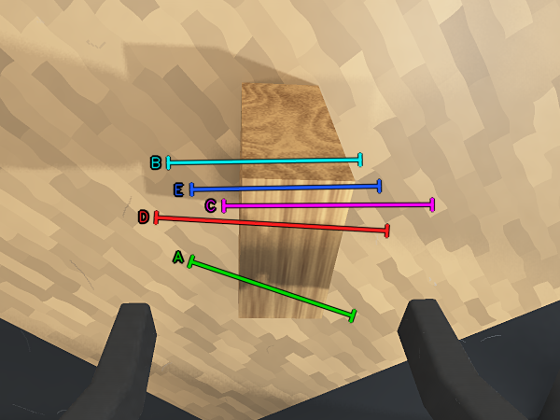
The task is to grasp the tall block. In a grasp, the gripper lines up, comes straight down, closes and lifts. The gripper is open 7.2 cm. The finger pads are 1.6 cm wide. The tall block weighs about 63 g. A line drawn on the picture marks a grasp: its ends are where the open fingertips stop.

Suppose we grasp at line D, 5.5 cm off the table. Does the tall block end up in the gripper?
Yes.
